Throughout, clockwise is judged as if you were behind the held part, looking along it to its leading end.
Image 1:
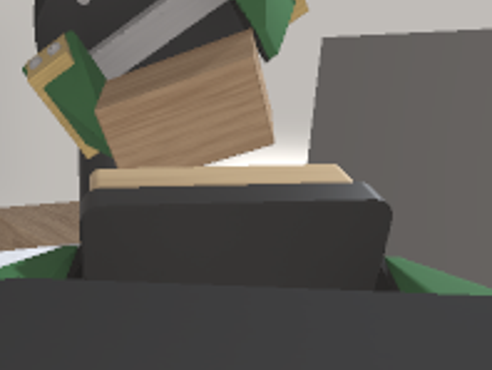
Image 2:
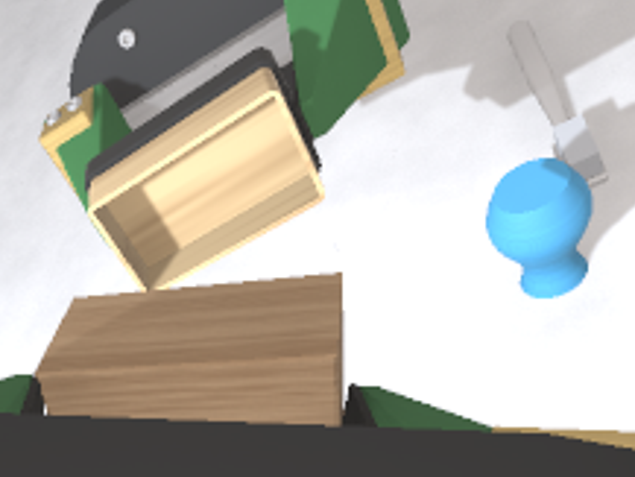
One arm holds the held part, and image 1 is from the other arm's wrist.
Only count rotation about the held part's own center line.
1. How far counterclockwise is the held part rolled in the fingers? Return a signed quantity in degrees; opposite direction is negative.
12

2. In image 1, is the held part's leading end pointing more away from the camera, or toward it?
Toward

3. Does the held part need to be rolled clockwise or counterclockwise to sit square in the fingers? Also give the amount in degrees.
Clockwise, 12 degrees
